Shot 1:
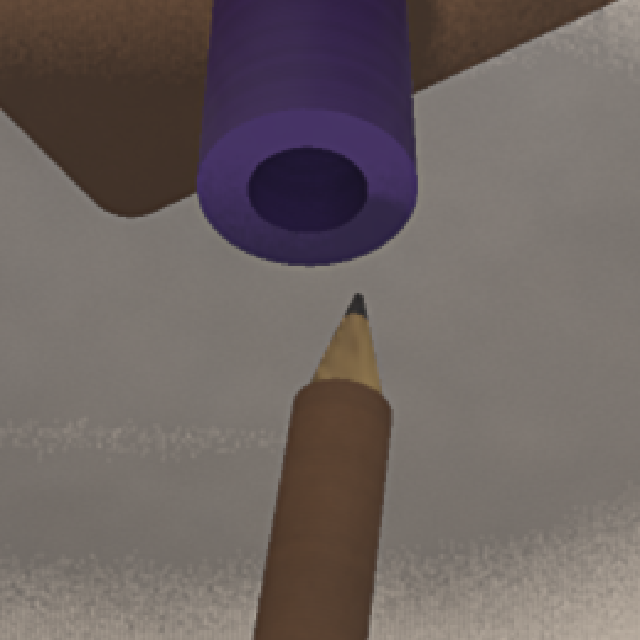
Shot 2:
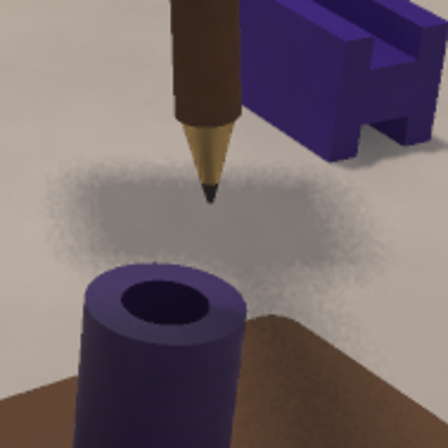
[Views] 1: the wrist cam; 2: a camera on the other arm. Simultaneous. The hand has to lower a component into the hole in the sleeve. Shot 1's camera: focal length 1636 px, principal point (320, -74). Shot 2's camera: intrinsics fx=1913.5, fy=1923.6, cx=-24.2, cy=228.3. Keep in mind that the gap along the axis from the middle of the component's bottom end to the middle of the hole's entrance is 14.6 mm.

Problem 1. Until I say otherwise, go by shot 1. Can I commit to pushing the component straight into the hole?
No. Tilt the component's tail end 7 degrees right, pivoting on its leading end. Shift the component 5 mm left and 1 mm away from the camera. Then slide it straight in.
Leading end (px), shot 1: (358, 296)
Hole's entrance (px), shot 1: (307, 190)
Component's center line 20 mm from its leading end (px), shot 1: (332, 484)
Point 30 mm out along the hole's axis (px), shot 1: (304, 448)
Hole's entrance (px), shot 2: (165, 302)
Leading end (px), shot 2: (210, 202)
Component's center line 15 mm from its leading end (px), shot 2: (207, 97)
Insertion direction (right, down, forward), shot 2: [-0.04, 0.88, 0.47]
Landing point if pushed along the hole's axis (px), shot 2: (199, 298)
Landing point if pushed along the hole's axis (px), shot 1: (356, 181)
